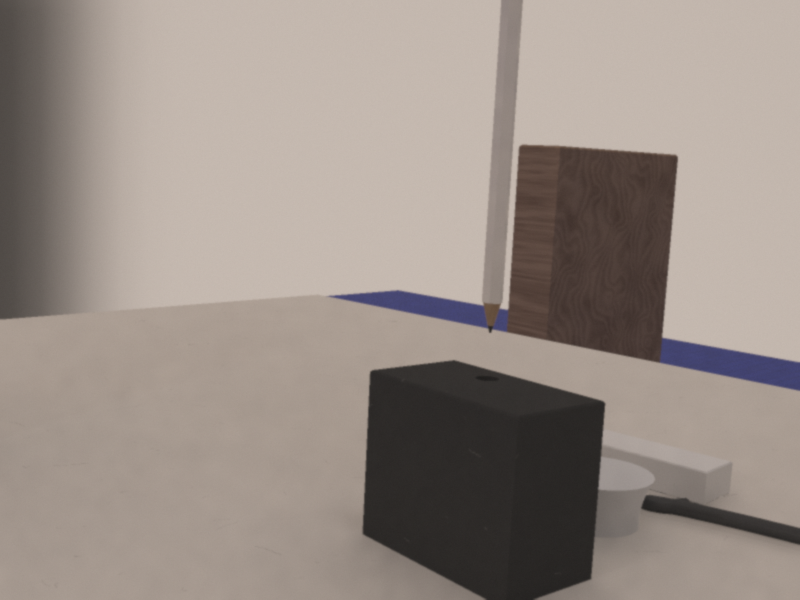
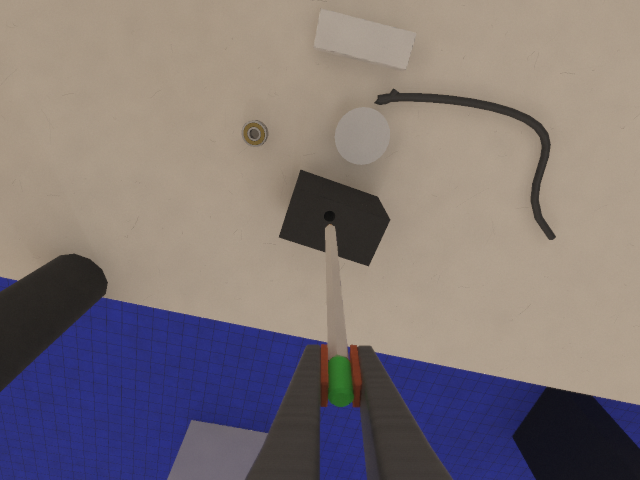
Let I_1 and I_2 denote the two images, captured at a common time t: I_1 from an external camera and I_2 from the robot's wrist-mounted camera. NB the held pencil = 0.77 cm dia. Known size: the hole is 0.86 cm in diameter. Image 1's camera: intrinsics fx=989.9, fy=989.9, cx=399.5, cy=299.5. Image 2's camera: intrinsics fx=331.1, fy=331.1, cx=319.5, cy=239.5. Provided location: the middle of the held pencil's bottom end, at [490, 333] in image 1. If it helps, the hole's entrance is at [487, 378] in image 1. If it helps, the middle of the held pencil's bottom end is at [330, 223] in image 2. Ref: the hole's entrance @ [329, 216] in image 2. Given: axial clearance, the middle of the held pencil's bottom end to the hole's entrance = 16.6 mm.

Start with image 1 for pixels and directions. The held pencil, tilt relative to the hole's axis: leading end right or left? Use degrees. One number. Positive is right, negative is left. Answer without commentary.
0
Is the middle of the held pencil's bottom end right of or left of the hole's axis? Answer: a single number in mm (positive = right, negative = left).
0.0
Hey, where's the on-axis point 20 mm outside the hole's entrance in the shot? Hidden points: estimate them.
[490, 323]
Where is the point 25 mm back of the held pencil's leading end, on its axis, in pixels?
[494, 263]
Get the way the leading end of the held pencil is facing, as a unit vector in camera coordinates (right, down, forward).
[-0.05, 0.99, 0.14]
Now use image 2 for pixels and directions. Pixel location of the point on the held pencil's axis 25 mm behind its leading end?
[330, 237]
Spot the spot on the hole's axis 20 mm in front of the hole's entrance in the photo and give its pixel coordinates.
[330, 225]
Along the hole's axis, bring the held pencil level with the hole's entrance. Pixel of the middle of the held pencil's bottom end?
[329, 216]
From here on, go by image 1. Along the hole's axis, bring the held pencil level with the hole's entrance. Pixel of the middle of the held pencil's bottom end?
[487, 378]
